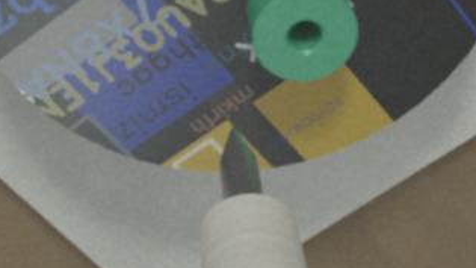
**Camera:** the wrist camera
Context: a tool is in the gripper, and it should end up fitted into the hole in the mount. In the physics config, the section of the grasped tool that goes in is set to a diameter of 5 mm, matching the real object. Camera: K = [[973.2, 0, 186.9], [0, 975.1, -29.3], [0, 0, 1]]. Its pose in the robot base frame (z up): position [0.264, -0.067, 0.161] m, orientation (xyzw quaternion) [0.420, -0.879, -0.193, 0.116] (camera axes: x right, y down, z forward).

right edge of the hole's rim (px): [322, 33]
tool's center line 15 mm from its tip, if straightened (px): [243, 202]
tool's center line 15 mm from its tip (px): [243, 202]
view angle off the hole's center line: 31 degrees
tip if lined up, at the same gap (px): [331, 122]
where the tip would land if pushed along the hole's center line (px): [220, 43]

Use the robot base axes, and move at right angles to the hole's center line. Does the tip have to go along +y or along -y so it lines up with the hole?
-y
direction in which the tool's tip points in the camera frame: [-0.04, -0.44, 0.90]
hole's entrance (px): [305, 37]

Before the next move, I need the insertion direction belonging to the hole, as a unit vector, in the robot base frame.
[0.00, 0.00, -1.00]

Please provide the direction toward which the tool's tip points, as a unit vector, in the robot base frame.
[0.00, 0.00, -1.00]
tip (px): [233, 129]

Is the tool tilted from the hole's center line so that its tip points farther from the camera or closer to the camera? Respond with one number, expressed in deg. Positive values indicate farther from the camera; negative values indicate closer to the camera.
0
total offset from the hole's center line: 13.3 mm
